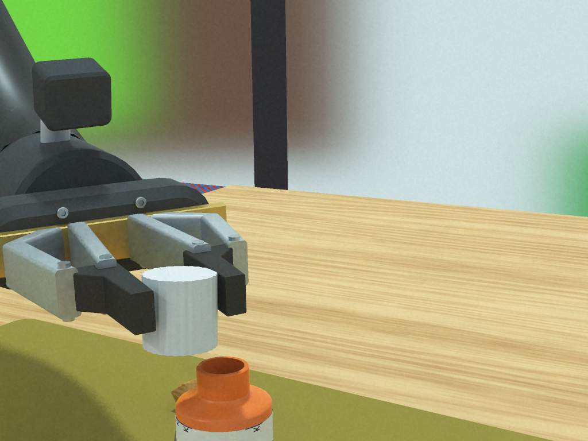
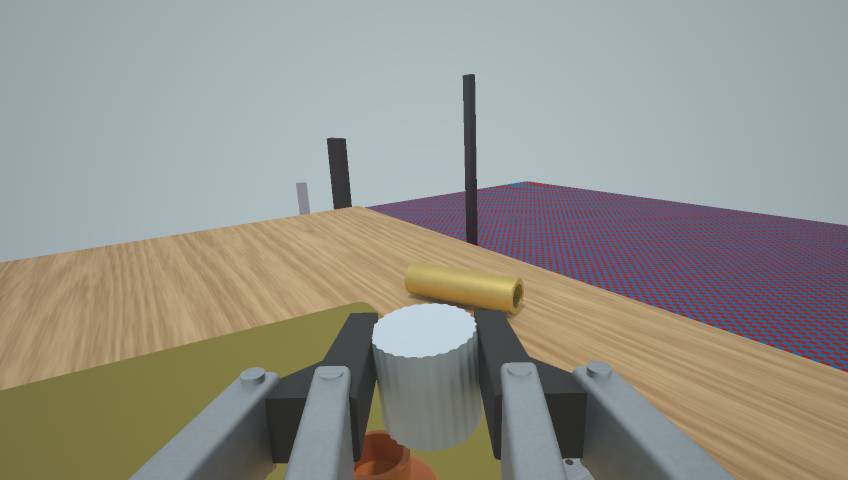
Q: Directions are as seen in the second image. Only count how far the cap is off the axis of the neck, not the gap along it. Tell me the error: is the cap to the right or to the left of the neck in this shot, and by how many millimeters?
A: To the right, 16.0 millimeters

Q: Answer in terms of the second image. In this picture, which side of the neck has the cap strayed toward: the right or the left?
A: It has strayed toward the right.

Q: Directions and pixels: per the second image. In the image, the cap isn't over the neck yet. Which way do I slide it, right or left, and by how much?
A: Left, 16.0 mm

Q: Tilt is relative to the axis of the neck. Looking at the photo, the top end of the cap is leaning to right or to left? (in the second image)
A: left

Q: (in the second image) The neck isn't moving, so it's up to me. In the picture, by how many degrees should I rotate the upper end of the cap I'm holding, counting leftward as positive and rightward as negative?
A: -3°

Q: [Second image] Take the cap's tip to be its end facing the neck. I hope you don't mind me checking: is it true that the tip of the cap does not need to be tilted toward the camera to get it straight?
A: No

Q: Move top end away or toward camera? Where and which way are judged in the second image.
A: away
